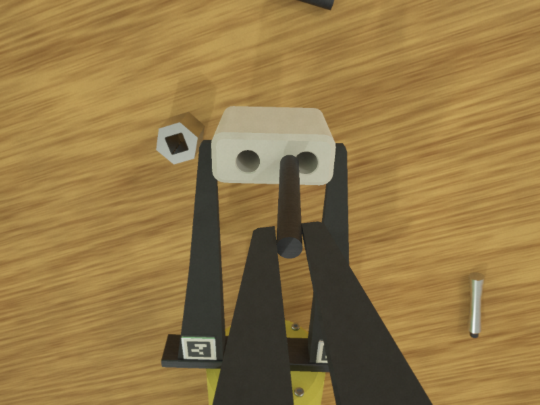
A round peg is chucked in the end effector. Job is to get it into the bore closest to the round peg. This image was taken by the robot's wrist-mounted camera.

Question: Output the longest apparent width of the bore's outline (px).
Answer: 24 px
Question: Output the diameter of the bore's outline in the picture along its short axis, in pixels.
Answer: 22 px
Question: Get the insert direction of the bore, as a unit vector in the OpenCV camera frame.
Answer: [0.02, -0.43, 0.90]
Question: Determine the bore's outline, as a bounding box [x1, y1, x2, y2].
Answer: [293, 151, 318, 174]
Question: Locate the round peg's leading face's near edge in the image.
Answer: (287, 154)
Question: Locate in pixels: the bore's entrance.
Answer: (305, 163)
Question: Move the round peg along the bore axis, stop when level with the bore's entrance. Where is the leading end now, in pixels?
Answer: (289, 160)
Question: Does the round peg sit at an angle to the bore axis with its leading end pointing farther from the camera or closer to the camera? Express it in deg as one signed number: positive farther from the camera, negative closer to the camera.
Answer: -4
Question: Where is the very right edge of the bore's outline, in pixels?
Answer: (317, 161)
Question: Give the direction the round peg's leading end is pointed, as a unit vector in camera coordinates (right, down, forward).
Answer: [0.05, -0.50, 0.86]
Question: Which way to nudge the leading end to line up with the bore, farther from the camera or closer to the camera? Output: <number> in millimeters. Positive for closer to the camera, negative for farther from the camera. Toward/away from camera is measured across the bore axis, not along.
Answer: -2.1
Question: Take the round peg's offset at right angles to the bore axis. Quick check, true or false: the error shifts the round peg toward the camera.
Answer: True
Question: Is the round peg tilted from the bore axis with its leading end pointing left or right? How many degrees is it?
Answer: Right, 3°
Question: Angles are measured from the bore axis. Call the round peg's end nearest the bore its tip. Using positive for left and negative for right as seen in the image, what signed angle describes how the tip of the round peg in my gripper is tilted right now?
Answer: -3°
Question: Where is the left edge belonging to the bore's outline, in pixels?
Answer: (294, 165)
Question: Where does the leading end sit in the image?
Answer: (289, 163)
